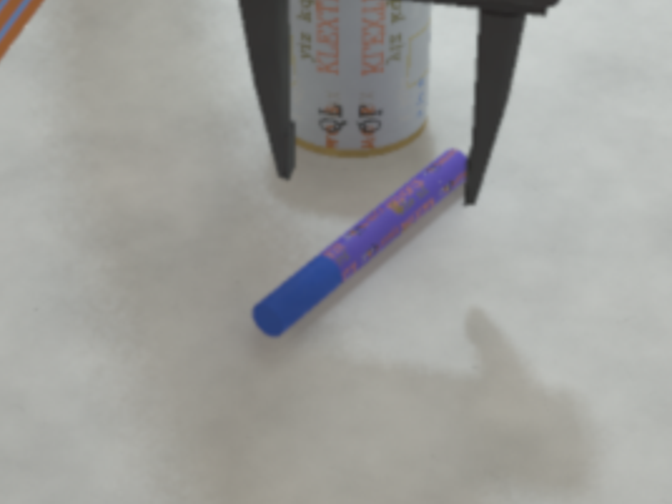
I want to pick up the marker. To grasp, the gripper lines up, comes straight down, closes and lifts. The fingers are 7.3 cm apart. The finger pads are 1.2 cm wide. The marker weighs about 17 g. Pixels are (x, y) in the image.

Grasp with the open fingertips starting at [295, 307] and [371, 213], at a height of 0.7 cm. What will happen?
A finger hits the marker on the way in.
